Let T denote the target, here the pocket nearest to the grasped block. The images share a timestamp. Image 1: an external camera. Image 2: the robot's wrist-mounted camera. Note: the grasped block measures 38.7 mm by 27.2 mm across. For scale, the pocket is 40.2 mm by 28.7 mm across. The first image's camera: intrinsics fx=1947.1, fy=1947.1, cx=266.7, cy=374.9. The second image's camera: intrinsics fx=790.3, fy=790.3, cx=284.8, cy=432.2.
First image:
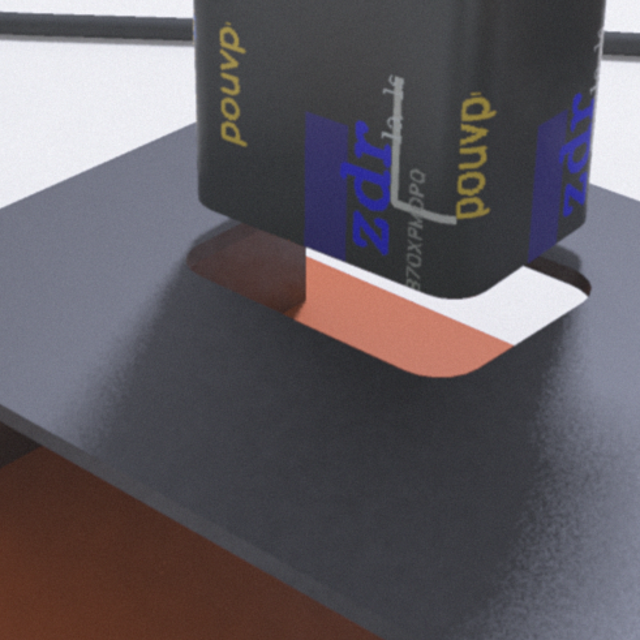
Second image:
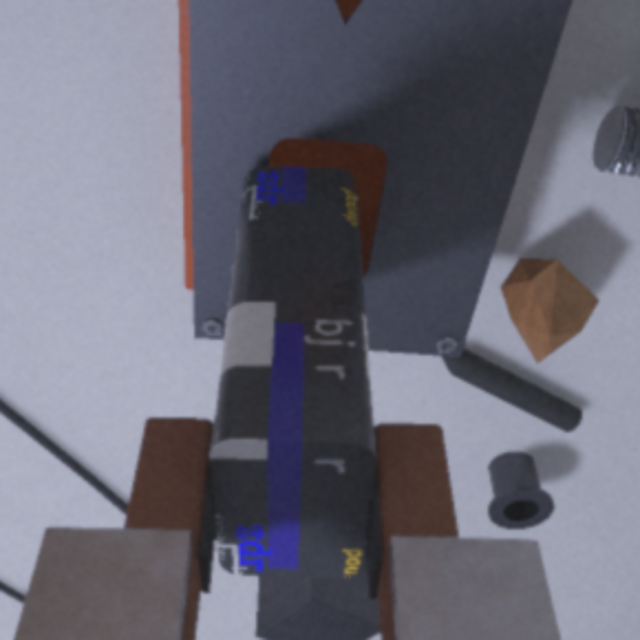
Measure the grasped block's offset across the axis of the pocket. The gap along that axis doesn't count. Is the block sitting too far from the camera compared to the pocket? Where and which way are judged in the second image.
Yes
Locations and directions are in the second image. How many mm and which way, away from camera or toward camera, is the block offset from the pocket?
3.7 mm away from the camera.
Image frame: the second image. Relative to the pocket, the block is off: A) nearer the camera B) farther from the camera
B
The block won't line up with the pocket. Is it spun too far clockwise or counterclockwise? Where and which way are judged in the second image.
It's spun 3.7° too far counterclockwise.
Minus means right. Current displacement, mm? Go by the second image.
5.9 mm
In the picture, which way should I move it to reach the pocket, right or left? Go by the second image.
right
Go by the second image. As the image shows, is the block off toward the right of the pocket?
No
